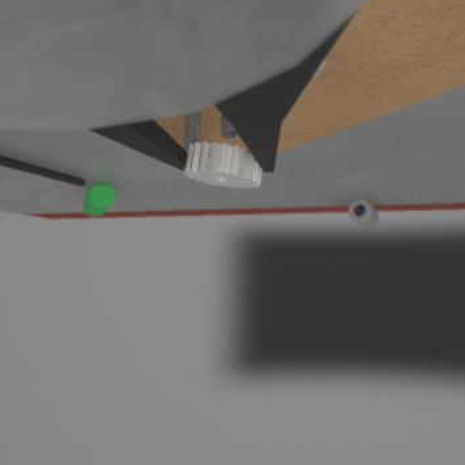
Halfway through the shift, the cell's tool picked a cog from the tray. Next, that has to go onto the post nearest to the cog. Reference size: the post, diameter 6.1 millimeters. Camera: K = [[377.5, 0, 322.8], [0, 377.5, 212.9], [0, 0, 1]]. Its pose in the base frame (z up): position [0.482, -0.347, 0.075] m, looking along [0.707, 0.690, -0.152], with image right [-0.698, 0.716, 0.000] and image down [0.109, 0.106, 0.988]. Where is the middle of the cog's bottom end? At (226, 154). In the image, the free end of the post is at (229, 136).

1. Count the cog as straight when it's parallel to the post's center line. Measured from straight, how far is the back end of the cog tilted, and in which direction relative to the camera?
2°, away from the camera
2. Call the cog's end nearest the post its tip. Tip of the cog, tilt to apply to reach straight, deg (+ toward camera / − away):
-2°
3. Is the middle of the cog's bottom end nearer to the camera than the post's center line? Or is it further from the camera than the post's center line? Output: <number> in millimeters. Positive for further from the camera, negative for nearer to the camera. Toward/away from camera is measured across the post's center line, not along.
+0.3
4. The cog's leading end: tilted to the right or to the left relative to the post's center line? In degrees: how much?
Right, 5°
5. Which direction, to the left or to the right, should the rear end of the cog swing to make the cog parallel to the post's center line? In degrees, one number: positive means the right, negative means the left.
+5
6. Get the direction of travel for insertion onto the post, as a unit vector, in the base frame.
[0.00, 0.00, -1.00]
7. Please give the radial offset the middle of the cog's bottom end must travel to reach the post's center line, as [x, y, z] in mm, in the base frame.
[-0.6, 0.4, 0.0]
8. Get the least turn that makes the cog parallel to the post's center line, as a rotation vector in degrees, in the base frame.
[-4, -4, 0]
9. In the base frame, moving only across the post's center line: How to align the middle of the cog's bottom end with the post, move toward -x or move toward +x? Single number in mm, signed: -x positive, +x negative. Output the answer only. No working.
+0.6
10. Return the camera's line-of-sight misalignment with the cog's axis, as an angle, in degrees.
75°
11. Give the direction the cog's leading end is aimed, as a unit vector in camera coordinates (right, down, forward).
[0.10, -0.98, 0.14]
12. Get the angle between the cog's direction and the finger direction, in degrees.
91°
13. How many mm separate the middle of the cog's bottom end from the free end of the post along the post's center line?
6.5 mm
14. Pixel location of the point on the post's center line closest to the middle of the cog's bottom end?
(228, 154)
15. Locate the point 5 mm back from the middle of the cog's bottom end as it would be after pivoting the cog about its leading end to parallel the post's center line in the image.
(226, 168)
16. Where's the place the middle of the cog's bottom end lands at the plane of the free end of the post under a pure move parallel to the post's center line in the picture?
(227, 136)
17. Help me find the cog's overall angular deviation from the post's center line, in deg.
6°
